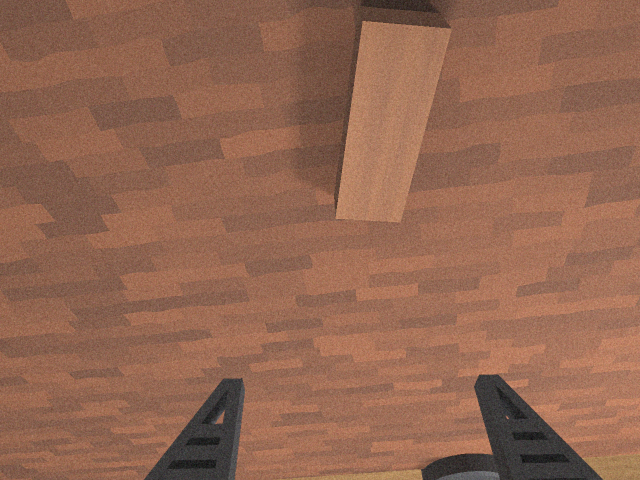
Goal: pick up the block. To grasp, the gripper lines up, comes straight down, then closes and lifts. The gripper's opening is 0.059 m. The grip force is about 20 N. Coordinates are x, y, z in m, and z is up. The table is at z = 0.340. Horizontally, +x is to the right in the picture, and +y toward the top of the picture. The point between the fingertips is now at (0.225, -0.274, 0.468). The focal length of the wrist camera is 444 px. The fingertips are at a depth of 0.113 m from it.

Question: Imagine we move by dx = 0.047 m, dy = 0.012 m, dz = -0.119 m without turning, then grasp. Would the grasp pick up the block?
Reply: No.

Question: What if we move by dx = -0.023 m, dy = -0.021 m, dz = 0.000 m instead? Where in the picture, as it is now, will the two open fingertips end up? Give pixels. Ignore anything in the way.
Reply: (172, 423) and (379, 420)

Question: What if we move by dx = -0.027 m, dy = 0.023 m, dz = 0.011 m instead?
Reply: (89, 377) and (384, 373)

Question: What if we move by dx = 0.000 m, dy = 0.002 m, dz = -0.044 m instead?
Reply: (258, 256) and (440, 254)

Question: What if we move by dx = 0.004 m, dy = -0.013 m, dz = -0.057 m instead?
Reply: (277, 262) and (437, 259)

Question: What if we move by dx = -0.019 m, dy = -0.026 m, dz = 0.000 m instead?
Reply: (188, 432) and (389, 429)

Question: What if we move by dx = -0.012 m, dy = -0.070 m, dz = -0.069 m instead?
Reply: (251, 329) and (375, 327)

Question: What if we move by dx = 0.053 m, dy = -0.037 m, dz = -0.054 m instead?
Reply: (402, 310) and (549, 308)

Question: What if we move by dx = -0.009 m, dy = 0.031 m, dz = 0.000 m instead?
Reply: (182, 305) and (468, 301)
